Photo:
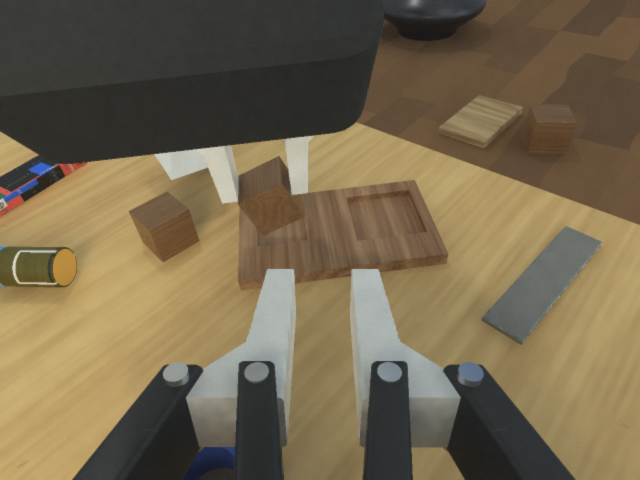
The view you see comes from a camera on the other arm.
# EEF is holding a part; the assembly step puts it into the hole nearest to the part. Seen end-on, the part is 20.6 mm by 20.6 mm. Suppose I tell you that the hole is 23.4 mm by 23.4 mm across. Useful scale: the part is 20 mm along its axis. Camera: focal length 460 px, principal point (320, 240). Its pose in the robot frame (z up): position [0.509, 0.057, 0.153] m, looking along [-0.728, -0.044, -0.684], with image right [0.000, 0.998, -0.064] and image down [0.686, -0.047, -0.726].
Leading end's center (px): (282, 211)
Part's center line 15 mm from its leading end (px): (265, 188)
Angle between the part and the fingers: 22 degrees
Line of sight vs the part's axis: 55 degrees
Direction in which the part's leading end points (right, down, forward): [0.43, 0.63, 0.65]
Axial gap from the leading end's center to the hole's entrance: 15.2 mm
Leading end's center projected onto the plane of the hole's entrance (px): (286, 236)

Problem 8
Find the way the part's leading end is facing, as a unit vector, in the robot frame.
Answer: [-0.04, 0.37, -0.93]

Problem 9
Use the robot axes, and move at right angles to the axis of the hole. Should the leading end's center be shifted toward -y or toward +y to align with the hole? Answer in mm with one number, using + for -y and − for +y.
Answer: 3.0

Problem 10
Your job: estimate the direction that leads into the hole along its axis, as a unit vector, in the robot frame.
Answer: [0.00, 0.00, -1.00]

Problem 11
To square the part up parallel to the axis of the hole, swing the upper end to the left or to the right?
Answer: Right

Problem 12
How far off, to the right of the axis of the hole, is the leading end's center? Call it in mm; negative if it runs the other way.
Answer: 1.9

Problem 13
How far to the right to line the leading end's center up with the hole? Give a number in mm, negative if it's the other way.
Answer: -1.9

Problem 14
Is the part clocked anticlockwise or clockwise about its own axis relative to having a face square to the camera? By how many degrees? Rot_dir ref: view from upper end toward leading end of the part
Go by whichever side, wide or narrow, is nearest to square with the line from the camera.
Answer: 19 degrees clockwise

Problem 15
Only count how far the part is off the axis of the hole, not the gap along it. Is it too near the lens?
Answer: Yes

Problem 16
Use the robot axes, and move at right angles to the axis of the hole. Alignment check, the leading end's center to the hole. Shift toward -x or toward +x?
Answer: -x
